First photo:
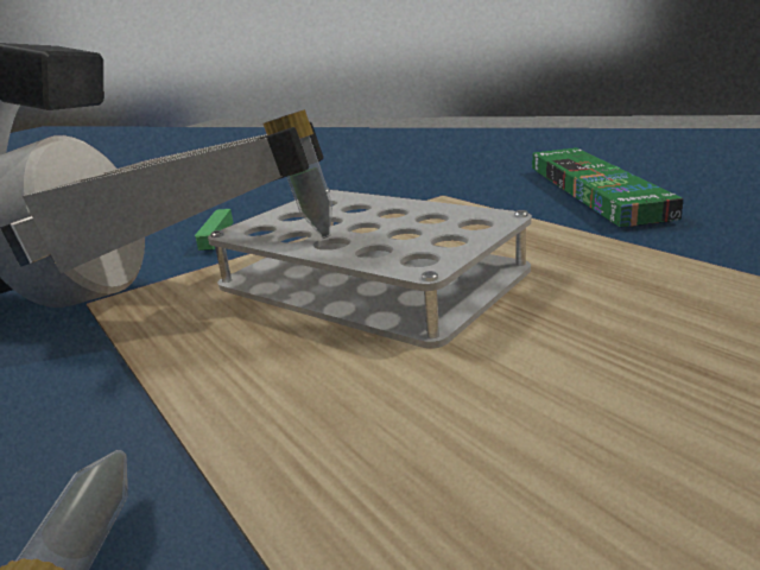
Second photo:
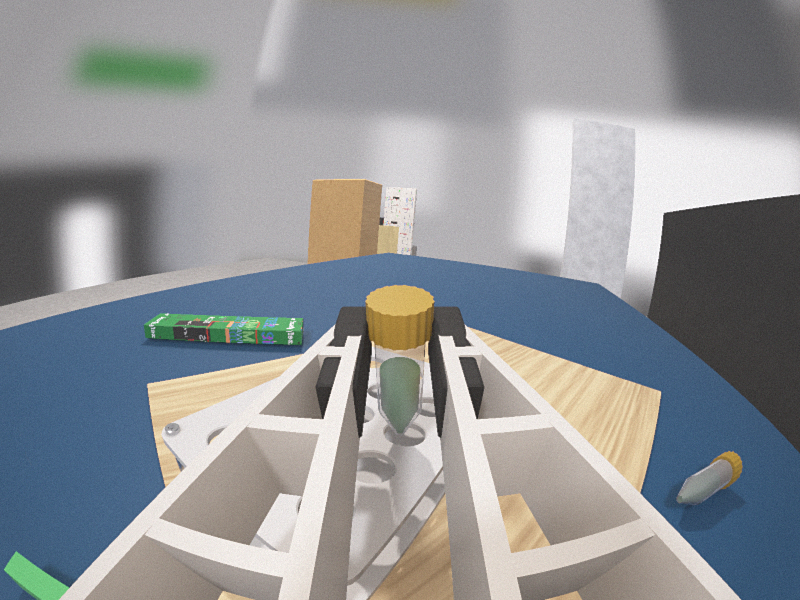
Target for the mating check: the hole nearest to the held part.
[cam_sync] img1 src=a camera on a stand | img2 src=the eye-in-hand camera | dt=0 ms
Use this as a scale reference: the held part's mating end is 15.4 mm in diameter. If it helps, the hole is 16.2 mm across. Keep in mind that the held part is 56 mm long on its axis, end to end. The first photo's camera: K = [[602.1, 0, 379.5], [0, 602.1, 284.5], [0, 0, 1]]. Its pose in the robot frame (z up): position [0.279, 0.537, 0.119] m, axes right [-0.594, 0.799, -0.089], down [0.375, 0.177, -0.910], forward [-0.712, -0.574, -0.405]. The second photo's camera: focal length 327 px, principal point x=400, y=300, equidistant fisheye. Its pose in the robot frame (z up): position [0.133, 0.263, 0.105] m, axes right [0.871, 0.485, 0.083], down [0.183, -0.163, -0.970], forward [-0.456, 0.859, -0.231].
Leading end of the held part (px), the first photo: x=326, y=237
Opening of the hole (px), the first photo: x=331, y=243
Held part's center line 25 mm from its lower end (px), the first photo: x=308, y=184
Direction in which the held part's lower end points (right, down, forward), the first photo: [0.30, 0.91, 0.28]
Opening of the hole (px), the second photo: x=405, y=432
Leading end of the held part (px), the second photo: x=399, y=431
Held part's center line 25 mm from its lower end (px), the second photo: x=399, y=382
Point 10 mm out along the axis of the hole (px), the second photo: x=407, y=411
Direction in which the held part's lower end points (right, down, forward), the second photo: [0.00, 0.89, 0.45]
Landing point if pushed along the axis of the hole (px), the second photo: x=399, y=436
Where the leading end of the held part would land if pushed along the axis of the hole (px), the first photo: x=327, y=241

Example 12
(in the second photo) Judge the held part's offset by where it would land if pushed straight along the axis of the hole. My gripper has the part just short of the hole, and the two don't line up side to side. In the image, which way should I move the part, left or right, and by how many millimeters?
Right, 2.0 mm

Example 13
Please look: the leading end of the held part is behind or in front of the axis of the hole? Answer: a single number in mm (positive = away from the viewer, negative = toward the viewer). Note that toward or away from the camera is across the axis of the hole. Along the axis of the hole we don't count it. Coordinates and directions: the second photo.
-2.8

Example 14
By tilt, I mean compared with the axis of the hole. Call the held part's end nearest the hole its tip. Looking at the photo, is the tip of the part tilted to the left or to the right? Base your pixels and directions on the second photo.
To the right.

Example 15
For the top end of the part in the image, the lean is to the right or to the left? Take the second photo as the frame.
left

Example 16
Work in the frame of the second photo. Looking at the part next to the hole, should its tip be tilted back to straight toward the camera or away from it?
Its tip should be tilted back toward the camera.

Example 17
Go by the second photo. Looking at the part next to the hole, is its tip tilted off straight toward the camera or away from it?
Its tip is tilted off away from the camera.

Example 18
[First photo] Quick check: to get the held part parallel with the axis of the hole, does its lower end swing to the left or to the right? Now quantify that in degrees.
Left, 12 degrees

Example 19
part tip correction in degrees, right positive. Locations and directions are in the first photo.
-12
